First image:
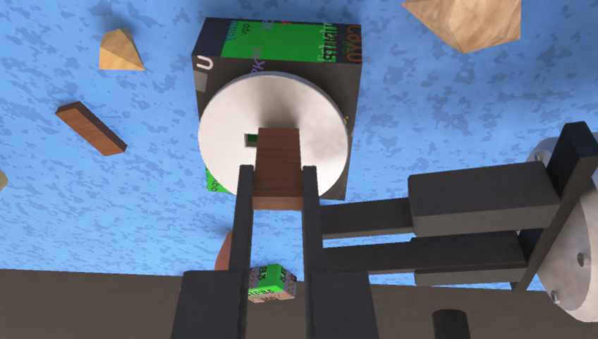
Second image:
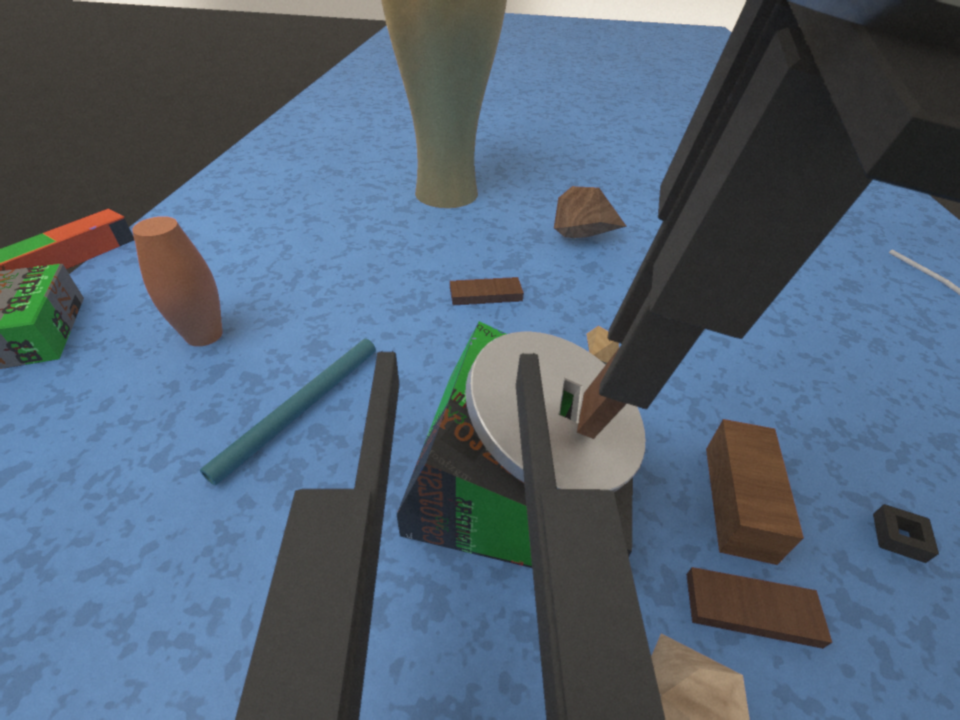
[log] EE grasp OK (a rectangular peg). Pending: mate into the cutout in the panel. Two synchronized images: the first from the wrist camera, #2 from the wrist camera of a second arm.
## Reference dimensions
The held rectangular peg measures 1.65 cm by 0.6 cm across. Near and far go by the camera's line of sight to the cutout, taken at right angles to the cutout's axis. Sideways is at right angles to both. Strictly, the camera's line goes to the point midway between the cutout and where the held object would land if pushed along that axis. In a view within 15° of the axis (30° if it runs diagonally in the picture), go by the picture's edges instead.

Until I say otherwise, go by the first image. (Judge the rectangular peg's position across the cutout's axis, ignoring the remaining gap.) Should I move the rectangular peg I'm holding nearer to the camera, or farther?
I should move it farther.
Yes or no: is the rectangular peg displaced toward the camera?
Yes
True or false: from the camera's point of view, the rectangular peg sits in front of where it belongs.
True
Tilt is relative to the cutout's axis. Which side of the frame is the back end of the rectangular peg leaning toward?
Right
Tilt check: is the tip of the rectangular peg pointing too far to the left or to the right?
left
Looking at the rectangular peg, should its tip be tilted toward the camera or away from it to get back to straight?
away
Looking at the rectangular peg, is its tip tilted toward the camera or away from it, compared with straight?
toward
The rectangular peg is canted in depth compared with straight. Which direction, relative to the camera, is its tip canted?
Toward the camera
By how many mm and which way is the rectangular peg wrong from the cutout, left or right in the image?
5 mm right
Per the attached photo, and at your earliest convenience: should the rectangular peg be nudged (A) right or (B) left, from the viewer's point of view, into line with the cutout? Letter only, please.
B
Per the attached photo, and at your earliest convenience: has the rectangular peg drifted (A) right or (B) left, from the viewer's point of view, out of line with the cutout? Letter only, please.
A
